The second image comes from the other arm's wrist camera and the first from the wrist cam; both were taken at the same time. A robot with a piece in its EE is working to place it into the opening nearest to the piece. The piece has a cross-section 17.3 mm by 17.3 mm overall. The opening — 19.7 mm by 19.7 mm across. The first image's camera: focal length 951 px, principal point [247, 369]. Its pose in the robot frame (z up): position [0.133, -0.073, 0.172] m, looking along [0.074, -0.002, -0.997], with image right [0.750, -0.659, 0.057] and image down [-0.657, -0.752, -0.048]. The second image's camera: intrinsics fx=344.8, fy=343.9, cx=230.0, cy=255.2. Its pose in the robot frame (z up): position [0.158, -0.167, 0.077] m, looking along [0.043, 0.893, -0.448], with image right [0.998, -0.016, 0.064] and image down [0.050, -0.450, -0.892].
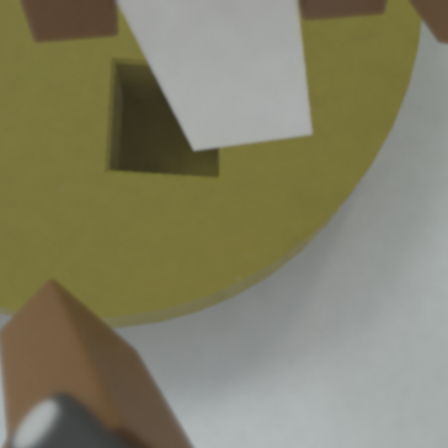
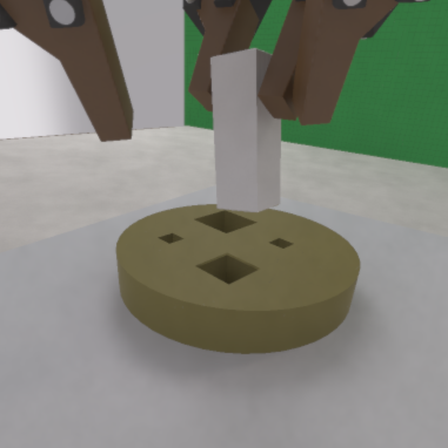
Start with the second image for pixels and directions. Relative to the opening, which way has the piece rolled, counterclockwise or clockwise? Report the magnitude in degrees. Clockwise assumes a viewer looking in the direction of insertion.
9 degrees counterclockwise
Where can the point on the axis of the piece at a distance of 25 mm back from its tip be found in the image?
[248, 137]
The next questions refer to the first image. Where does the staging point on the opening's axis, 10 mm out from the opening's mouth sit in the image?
[165, 100]
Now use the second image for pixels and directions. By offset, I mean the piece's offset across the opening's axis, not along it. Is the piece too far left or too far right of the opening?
right
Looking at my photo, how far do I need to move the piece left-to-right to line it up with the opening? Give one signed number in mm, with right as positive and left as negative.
-7 mm
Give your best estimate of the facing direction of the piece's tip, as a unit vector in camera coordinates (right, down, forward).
[0.03, 0.95, 0.31]
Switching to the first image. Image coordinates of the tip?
[247, 86]
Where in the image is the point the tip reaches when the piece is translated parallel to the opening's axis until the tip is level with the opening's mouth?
[236, 149]
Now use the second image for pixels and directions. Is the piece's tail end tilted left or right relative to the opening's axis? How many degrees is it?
6 degrees left
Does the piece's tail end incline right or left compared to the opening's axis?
left
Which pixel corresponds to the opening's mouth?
[228, 267]
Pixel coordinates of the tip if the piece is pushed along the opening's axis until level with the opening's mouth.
[242, 282]
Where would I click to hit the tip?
[249, 207]
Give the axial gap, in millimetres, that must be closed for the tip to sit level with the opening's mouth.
33 mm
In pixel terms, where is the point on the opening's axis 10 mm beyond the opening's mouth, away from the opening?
[229, 247]
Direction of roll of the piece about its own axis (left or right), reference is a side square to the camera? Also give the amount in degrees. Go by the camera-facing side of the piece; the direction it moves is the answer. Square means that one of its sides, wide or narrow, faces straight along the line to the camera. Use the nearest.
32 degrees left
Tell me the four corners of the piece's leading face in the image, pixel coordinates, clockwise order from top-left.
[218, 209], [242, 202], [278, 205], [256, 212]
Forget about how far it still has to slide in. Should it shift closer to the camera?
No
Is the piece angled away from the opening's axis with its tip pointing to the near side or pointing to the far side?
near side
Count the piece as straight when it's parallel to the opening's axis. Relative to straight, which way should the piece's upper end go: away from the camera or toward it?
Its upper end should go toward the camera.
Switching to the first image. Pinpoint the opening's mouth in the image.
[166, 118]
